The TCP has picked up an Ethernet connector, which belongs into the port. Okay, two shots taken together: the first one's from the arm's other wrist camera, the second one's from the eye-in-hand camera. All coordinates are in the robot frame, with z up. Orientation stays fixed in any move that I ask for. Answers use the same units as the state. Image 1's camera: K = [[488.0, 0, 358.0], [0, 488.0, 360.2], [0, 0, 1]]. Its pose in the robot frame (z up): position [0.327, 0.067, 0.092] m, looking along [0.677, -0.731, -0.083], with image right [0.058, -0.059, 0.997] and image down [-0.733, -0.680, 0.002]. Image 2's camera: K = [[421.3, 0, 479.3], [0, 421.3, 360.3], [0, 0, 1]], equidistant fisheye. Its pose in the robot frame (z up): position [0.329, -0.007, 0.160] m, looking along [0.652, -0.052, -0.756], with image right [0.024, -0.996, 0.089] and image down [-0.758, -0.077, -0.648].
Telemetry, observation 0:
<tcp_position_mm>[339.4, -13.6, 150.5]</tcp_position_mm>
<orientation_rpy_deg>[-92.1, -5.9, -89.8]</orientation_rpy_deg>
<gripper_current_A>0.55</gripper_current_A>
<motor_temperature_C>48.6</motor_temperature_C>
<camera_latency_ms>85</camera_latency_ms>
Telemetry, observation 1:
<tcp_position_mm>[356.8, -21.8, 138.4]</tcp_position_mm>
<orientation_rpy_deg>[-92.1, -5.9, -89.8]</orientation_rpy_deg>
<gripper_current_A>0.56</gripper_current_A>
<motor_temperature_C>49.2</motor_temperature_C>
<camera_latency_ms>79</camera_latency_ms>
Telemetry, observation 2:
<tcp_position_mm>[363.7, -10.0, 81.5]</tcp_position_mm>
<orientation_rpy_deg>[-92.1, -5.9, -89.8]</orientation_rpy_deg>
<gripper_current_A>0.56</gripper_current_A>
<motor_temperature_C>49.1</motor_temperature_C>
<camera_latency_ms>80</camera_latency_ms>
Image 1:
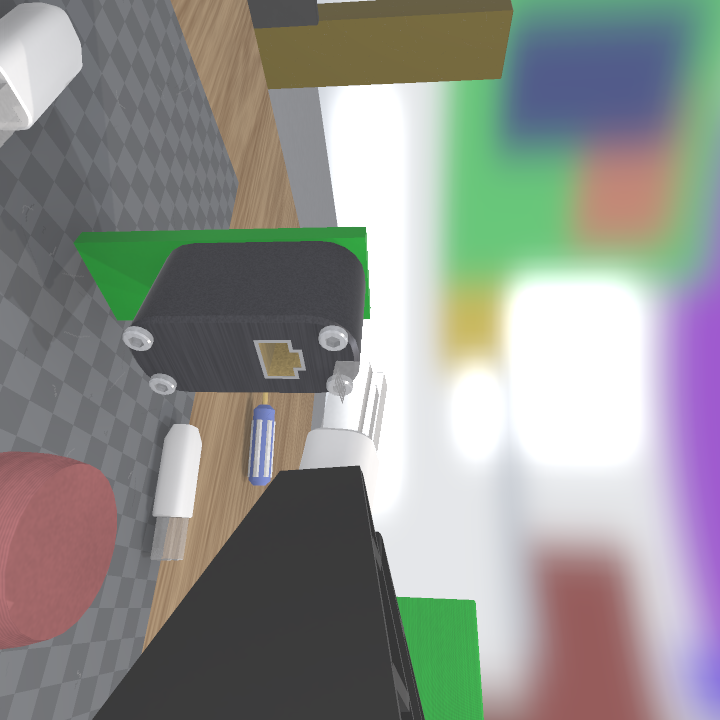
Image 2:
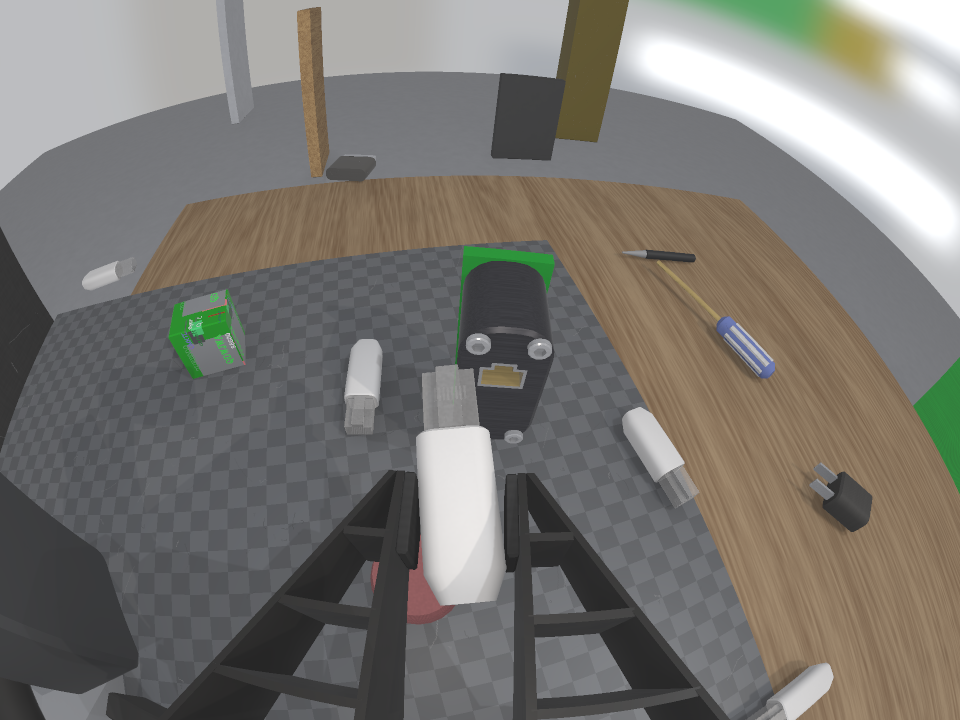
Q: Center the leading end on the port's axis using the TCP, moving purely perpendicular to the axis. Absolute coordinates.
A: [363.7, -25.5, 59.0]
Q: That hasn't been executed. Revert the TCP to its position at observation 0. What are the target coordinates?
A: [339.4, -13.6, 150.5]
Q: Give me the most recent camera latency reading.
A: 80 ms
